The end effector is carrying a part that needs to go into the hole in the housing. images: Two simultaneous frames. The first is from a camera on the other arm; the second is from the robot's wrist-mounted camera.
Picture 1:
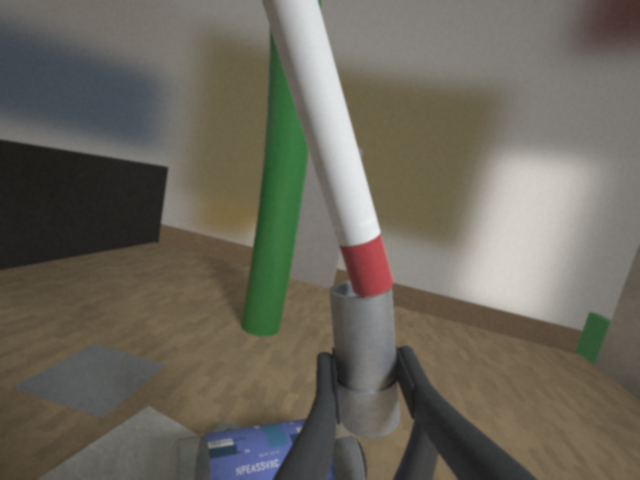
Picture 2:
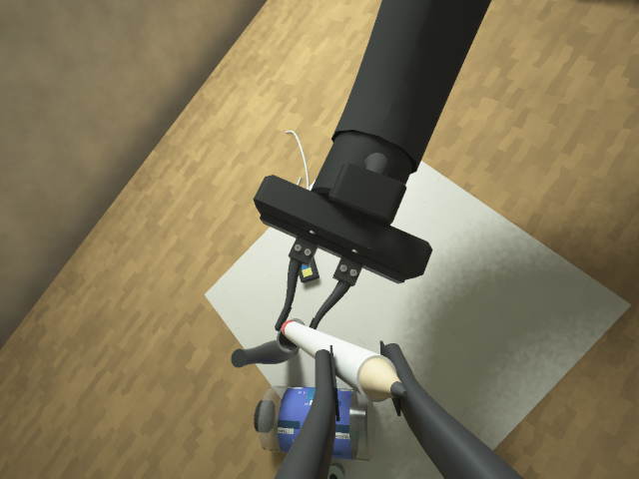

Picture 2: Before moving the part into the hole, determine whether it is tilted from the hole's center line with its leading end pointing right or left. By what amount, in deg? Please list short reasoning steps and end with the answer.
Leading end at (289, 328)
50 mm back along its center line: (305, 337)
If it were straight, that would be at (278, 343)
The difference has a component of 26.0 px right
At about 1.99 px/mm, that's 26.0 / 1.99 = 13.1 mm
Its back end leans asin(13.1 / 50) = 15° that way, so its leading end points left
Answer: 15° left

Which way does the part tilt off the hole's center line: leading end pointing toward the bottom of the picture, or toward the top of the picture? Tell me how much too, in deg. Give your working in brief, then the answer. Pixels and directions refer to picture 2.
Leading end at (289, 328)
50 mm back along its center line: (305, 337)
If it were straight, that would be at (278, 343)
The difference has a component of 5.3 px toward the top of the picture
At about 2.07 px/mm, that's 5.3 / 2.07 = 2.6 mm
Its back end leans asin(2.6 / 50) = 3° that way, so its leading end points toward the bottom of the picture
Answer: 3° down

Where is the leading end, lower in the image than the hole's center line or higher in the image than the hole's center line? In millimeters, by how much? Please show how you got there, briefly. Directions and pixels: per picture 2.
Leading end at (289, 328), hole at (289, 338)
Gap along the axis ≈ 1.3 mm
Pushed straight in, it lands at (289, 328)
Its miss has a component of 10.3 px toward the top of the picture
Scale that way ≈ 1.57 px/mm
Offset = 10.3 / 1.57 = 6.6 mm
Answer: 6.6 mm higher
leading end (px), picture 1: (373, 288)
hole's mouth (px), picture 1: (360, 287)
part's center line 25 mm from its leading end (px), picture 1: (347, 198)
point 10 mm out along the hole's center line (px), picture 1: (357, 252)
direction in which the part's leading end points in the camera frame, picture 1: [0.30, 0.91, 0.27]
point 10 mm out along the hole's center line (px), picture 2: (288, 341)
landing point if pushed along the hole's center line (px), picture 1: (374, 293)

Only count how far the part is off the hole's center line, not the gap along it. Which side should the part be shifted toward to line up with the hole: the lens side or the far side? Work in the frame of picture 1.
the far side
